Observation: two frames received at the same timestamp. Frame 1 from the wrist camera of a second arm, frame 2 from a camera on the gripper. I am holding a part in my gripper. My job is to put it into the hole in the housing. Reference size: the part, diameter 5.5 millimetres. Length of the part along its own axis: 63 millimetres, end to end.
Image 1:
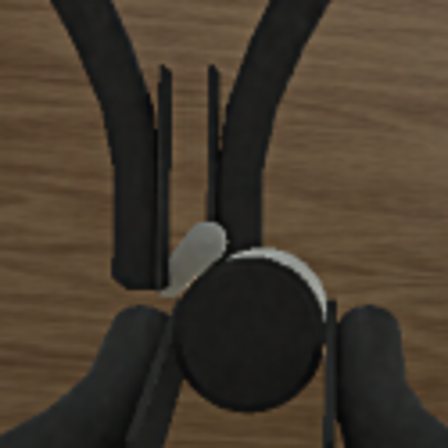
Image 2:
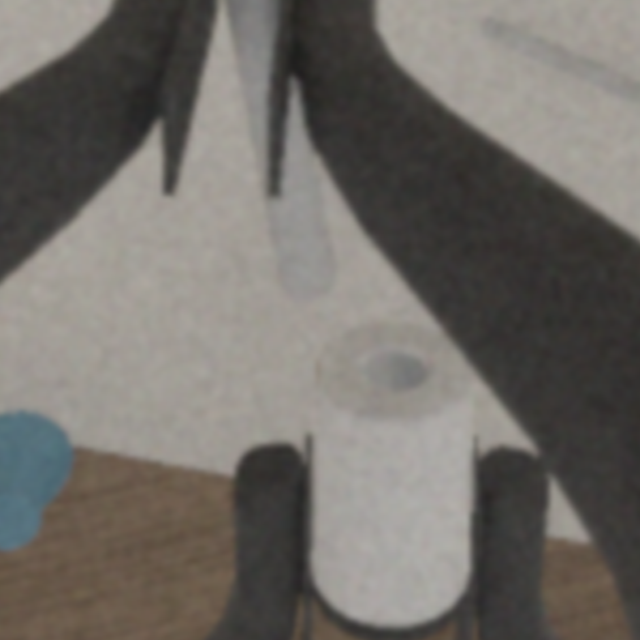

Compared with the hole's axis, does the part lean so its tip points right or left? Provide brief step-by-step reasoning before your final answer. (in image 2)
Tip at (313, 298)
20 mm back along its center line: (271, 88)
If it were straight, that would be at (316, 96)
The difference has a component of 46.2 px left
At about 10.91 px/mm, that's 46.2 / 10.91 = 4.2 mm
Its tail end leans asin(4.2 / 20) = 12° that way, so its tip points right
=> Right

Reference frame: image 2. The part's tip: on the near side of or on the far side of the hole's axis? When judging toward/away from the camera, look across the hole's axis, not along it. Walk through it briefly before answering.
Tip at (313, 298), hole at (395, 367)
Gap along the axis ≈ 13.0 mm
Pushed straight in, it lands at (311, 424)
Its miss has a component of 58.9 px to the near side
Scale that way ≈ 6.68 px/mm
Offset = 58.9 / 6.68 = 8.8 mm
=> Near side

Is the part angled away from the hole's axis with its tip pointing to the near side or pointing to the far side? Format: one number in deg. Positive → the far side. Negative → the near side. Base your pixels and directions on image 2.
-9

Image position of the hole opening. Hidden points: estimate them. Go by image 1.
(263, 314)

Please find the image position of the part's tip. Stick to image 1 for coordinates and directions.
(208, 239)

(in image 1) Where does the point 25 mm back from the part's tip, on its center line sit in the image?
(190, 259)

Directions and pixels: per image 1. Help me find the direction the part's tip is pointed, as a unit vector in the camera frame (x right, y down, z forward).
[0.21, -0.26, -0.94]

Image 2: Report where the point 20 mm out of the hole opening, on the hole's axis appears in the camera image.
(399, 181)

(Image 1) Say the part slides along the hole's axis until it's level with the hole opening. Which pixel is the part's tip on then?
(198, 242)
